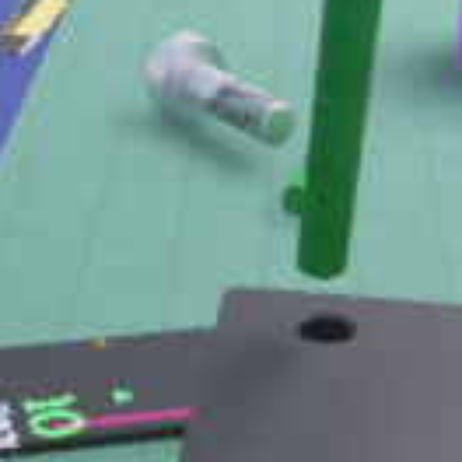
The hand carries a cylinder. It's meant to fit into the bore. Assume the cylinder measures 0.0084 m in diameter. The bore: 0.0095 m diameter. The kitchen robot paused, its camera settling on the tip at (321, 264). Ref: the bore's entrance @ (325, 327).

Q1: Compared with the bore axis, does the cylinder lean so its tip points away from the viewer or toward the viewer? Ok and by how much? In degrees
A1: Away, 9.1°
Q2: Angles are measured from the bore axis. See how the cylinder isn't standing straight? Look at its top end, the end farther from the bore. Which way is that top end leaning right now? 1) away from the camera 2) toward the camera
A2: 2
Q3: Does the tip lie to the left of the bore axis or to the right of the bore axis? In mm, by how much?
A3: Left, 2 mm
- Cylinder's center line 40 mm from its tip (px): (349, 35)
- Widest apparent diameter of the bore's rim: 56 px
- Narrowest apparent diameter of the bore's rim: 26 px
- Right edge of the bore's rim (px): (353, 329)
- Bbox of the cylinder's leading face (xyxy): [295, 249, 346, 279]
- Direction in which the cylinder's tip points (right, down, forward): [-0.01, 0.70, 0.71]
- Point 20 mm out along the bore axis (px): (335, 217)
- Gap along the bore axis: 12 mm
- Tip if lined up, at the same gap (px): (331, 264)
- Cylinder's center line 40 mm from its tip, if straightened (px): (343, 17)
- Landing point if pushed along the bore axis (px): (315, 327)
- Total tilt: 9.2°
